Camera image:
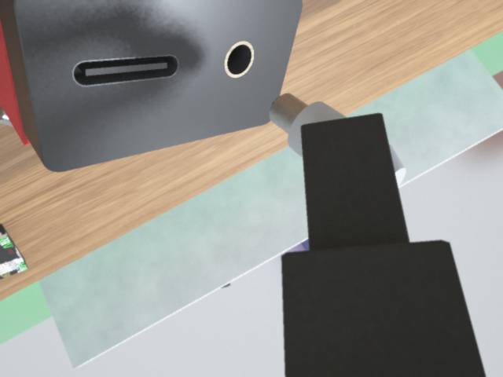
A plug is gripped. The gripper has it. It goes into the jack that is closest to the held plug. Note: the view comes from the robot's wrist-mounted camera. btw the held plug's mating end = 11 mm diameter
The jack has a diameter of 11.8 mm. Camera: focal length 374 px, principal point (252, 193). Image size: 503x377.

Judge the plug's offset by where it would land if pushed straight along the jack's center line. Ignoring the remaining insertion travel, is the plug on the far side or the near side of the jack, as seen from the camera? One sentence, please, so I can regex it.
It is on the near side.
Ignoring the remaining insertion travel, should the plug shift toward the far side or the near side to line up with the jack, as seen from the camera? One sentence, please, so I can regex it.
It should shift toward the far side.
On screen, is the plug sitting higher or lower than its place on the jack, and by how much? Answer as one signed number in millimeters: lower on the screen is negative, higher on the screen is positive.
-5.7 mm
